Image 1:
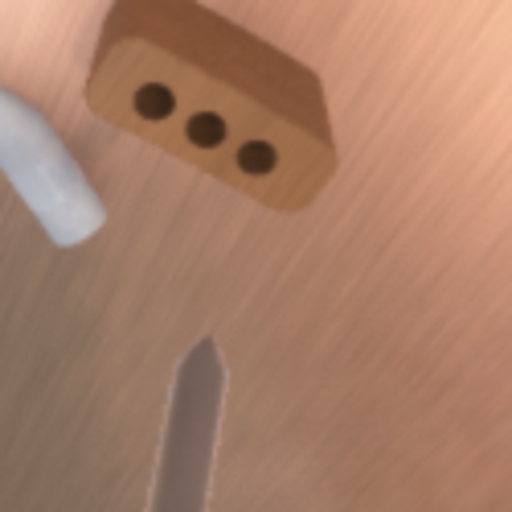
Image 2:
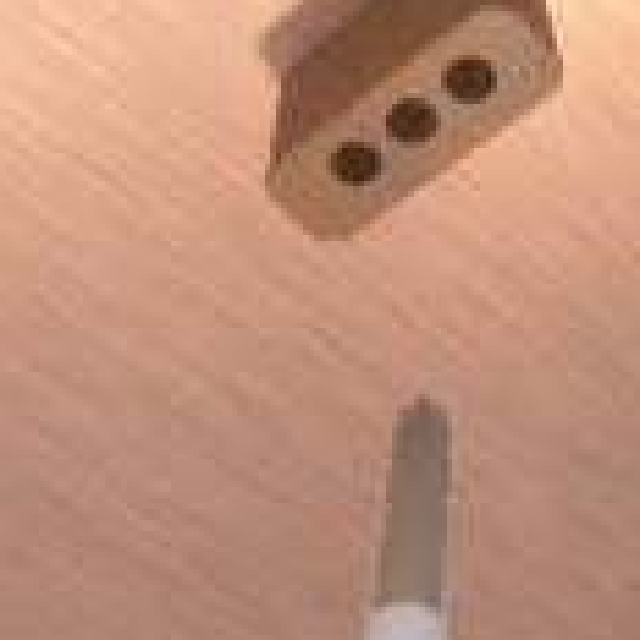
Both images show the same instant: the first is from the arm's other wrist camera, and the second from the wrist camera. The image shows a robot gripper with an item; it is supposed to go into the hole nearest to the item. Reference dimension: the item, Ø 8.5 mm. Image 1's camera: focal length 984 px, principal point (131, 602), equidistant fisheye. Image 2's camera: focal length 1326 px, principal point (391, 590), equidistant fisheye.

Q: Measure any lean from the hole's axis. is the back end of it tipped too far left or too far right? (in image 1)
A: left
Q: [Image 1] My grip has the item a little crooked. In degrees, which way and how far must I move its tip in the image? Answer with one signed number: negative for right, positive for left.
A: 6°
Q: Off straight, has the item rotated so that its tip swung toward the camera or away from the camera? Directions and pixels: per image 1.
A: Toward the camera
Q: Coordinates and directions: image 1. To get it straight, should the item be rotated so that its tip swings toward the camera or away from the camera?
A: Away from the camera
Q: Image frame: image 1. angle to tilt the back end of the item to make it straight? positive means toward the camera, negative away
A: +6°
